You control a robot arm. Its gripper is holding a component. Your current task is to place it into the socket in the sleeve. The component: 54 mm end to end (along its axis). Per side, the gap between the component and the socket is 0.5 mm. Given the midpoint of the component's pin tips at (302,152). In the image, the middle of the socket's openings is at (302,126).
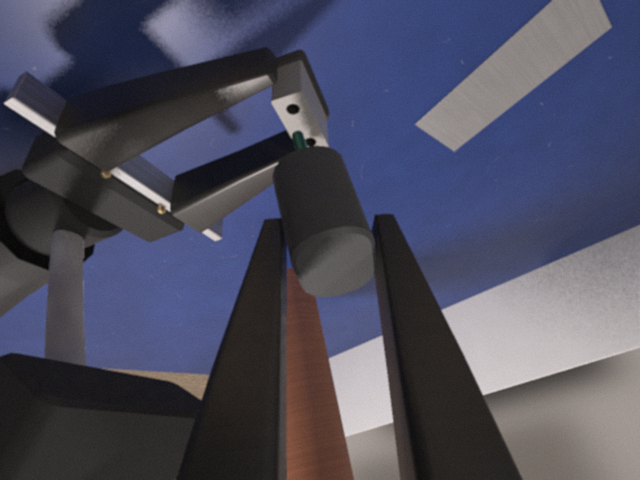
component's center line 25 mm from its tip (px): (316,200)
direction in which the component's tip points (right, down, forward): [-0.23, -0.80, 0.56]
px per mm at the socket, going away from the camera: 1.9
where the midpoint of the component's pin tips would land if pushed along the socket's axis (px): (301,126)
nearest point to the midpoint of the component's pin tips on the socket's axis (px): (302,153)

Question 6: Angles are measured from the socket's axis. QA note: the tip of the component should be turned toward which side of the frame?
Right

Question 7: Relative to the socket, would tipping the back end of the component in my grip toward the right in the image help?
No

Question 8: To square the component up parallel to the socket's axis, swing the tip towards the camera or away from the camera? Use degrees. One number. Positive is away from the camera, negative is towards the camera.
-4

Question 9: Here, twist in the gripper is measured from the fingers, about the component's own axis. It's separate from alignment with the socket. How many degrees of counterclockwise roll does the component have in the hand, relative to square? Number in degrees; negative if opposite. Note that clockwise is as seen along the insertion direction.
+9

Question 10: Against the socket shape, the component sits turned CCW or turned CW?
CW

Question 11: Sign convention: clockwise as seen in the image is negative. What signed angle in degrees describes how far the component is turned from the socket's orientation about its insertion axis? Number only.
-11
